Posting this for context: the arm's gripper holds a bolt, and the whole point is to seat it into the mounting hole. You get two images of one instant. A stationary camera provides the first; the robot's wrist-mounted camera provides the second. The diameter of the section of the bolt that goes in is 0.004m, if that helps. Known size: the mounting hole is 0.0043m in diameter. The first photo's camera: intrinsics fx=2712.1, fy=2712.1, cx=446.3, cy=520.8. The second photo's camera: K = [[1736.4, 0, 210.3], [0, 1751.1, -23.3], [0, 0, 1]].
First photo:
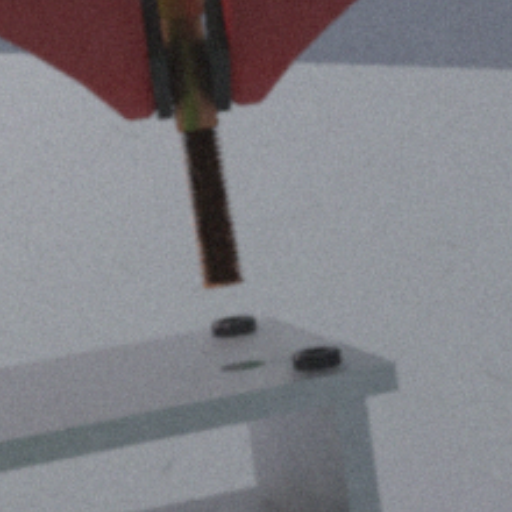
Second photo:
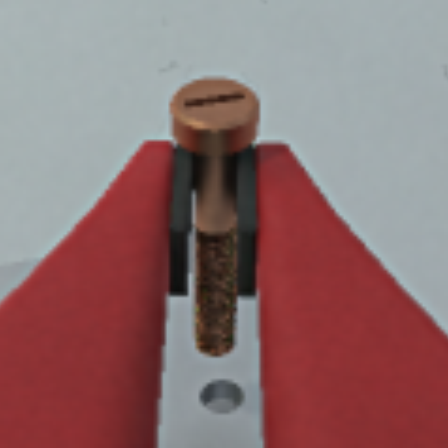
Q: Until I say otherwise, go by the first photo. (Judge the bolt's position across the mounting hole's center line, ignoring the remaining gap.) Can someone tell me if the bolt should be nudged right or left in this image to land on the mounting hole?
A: It should be nudged right.

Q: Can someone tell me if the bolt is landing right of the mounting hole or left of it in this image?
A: It's landing left of it.

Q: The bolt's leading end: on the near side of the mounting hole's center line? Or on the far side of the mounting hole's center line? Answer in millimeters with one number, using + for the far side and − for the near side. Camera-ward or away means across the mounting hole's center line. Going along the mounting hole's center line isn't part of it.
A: -1

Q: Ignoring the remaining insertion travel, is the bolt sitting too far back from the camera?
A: No.

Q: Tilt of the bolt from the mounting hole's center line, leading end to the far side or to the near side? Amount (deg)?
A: 3 deg to the near side

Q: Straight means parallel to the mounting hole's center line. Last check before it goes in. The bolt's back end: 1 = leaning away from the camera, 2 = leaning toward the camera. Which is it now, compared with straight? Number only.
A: 1

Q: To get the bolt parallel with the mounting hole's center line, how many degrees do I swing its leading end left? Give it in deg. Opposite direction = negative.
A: 1

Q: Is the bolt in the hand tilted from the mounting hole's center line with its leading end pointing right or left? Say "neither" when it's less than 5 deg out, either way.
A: neither
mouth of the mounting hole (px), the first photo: (243, 365)
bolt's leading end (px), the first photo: (223, 284)
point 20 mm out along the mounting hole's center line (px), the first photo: (211, 151)
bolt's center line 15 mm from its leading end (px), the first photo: (196, 121)
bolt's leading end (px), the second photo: (215, 343)
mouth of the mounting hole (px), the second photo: (222, 396)
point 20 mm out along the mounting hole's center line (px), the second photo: (224, 239)
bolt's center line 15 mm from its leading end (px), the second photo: (214, 214)
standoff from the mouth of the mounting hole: 8 mm
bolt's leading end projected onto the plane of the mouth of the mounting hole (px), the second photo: (214, 402)
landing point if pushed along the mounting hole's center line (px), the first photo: (235, 368)

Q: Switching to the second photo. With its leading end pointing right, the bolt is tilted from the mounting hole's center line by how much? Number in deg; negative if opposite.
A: 1
